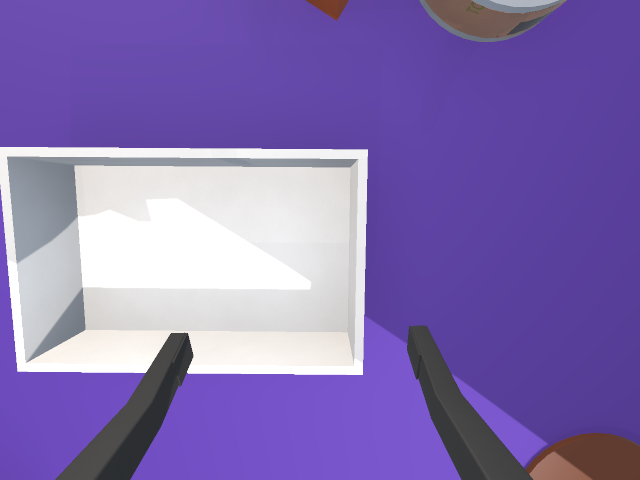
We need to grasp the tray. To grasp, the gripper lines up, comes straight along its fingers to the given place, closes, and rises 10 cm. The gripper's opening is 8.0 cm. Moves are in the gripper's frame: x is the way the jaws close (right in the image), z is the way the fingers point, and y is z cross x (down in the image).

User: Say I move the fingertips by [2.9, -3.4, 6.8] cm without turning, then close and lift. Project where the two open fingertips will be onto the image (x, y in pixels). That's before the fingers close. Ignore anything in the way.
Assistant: [279, 193] and [441, 188]

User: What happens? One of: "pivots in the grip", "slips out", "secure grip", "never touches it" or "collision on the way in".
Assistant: secure grip

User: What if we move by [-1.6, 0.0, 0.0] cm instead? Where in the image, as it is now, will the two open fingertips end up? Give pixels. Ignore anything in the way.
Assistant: [147, 345] and [363, 339]

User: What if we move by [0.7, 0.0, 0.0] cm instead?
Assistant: [209, 343] and [426, 337]
